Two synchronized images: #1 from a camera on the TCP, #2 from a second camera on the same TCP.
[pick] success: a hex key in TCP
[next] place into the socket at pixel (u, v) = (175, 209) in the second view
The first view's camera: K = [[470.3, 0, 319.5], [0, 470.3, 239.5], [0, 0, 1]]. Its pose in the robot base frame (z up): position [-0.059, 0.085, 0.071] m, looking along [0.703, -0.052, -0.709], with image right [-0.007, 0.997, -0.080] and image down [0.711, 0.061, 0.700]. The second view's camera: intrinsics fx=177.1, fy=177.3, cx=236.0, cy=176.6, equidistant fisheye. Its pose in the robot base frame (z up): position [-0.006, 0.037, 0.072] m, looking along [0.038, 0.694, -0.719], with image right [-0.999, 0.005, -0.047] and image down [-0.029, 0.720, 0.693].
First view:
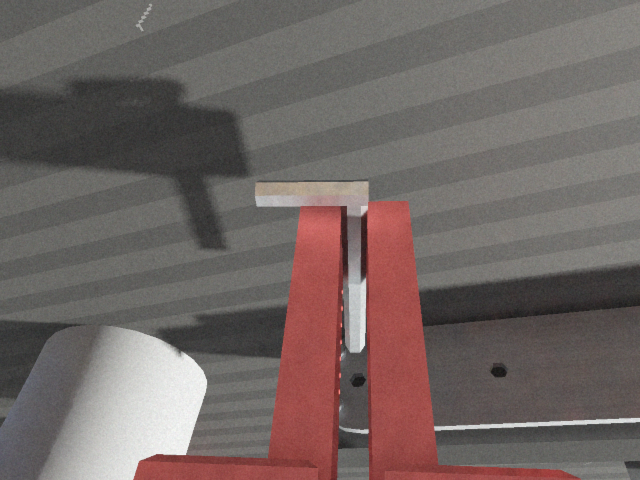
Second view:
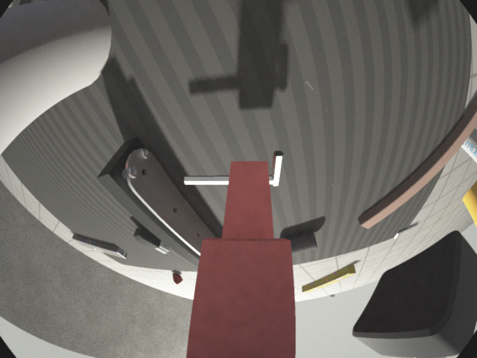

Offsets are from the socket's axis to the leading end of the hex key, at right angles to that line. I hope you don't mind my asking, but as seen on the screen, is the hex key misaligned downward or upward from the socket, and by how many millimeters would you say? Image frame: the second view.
Upward, 14 mm

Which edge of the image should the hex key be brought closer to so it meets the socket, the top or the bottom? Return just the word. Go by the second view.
bottom

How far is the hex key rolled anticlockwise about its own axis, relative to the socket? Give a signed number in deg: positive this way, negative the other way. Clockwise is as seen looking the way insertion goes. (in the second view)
1

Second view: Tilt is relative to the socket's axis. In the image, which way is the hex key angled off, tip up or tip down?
Tip up

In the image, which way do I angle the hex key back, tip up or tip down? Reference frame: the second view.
Tip down

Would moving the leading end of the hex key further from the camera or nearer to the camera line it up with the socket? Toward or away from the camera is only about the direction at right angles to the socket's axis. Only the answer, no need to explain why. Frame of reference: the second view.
further
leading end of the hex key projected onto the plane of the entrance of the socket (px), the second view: (145, 188)
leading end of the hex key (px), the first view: (355, 345)
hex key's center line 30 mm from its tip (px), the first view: (354, 231)
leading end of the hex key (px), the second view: (185, 180)
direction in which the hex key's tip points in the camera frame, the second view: [-1.00, 0.01, 0.09]
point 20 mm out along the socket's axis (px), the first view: (495, 315)
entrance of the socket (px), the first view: (498, 370)

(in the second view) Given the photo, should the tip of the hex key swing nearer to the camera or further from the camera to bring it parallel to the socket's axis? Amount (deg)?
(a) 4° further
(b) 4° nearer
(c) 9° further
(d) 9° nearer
c

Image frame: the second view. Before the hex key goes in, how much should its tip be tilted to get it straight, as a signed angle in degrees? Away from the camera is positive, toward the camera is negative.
+9°
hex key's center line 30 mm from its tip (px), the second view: (257, 179)
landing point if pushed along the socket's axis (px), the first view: (379, 404)

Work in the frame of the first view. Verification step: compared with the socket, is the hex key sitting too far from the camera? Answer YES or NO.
NO

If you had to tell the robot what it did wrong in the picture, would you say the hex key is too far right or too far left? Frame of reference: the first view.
I'd say it's too far left.

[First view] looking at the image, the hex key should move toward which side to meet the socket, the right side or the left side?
the right side
